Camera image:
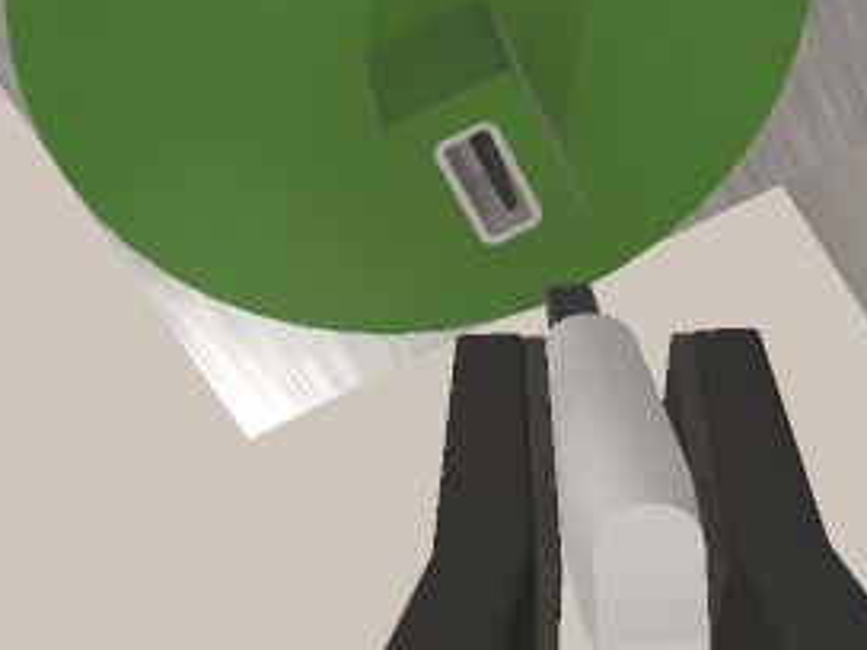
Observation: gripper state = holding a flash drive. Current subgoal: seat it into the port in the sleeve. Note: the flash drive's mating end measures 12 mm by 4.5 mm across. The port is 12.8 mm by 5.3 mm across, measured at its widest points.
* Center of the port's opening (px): (489, 184)
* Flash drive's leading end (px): (571, 339)
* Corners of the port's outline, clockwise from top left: (441, 150), (487, 128), (534, 217), (491, 238)
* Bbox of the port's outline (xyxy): [441, 128, 534, 238]
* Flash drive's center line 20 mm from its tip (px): (604, 446)
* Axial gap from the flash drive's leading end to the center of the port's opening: 14.8 mm
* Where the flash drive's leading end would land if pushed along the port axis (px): (540, 251)
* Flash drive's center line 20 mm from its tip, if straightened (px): (621, 488)
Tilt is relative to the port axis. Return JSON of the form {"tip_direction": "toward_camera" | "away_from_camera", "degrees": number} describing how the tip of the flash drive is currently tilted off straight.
{"tip_direction": "away_from_camera", "degrees": 14}
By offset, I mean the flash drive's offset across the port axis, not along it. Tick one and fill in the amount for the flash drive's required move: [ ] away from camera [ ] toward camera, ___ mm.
Toward camera, 10.6 mm
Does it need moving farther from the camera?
No.
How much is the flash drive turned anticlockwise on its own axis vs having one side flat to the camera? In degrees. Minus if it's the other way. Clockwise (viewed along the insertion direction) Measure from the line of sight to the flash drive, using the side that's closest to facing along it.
-13
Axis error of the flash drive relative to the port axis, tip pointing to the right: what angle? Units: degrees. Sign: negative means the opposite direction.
1
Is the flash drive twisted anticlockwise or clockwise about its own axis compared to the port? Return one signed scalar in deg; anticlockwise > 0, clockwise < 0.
-22
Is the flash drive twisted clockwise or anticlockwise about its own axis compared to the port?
Clockwise
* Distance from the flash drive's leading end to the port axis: 11.0 mm
